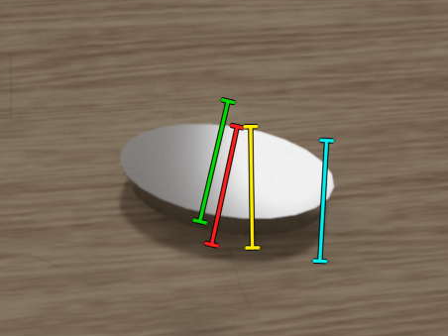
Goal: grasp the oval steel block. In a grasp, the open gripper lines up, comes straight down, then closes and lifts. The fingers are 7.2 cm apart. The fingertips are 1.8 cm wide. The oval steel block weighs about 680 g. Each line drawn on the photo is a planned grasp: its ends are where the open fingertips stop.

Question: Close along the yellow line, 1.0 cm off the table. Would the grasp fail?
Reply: No.
